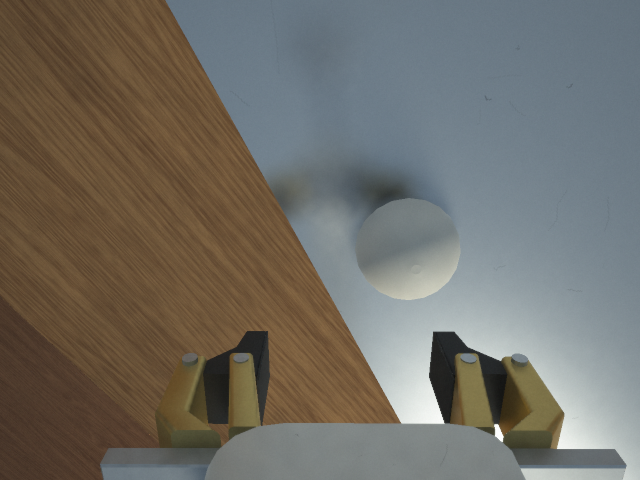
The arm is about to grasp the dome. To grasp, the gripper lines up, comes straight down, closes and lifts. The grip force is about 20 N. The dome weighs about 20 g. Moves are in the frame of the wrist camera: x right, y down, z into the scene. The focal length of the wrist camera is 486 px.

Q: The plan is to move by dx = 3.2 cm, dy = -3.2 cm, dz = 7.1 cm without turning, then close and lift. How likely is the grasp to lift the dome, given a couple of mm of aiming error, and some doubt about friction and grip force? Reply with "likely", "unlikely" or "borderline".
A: likely
